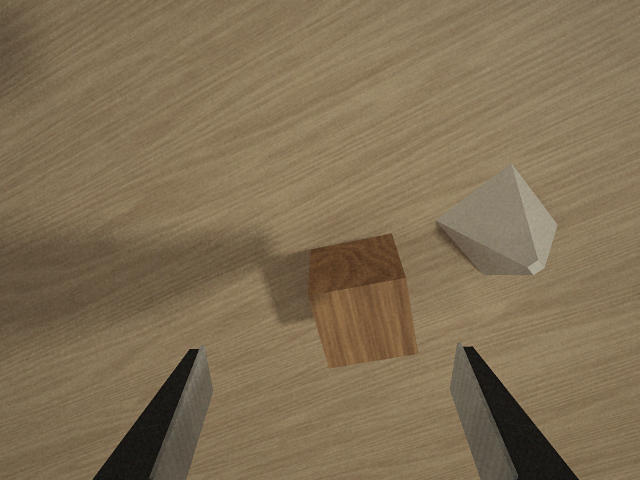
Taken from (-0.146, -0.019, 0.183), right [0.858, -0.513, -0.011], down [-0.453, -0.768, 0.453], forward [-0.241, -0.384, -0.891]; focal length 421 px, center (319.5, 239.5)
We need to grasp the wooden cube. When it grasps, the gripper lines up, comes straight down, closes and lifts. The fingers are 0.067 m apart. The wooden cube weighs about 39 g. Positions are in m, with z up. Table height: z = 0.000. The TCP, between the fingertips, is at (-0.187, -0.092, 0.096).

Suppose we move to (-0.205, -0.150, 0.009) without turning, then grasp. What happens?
It slips out as the fingers close.

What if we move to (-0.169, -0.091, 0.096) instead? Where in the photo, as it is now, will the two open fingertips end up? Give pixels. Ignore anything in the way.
(260, 341) and (515, 339)

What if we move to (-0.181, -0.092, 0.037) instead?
(257, 255) and (427, 253)
